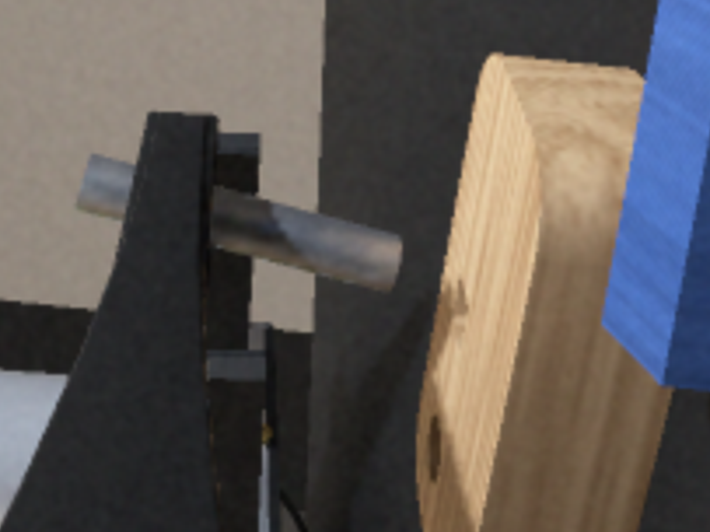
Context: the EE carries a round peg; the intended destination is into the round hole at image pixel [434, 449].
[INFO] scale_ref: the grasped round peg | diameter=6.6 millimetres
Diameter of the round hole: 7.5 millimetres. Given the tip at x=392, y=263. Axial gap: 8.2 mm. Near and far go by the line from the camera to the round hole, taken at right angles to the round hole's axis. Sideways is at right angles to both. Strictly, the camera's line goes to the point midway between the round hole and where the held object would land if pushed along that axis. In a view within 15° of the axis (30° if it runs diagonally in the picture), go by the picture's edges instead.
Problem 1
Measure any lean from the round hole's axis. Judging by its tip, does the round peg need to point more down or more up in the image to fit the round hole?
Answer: up
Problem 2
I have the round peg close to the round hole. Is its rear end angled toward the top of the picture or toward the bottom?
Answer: Top
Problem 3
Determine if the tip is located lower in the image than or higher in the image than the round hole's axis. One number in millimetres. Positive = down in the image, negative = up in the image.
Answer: -19.7
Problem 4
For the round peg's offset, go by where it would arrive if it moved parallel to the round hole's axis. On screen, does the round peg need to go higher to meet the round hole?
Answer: No
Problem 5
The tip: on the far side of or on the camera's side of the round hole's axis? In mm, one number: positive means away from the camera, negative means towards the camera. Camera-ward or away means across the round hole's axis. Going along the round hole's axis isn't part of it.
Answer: -12.2
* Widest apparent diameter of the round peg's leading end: 59 px
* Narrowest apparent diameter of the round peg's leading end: 14 px
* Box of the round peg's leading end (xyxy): [383, 235, 401, 292]
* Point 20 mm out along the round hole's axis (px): x=271, y=431
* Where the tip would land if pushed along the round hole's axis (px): x=460, y=271
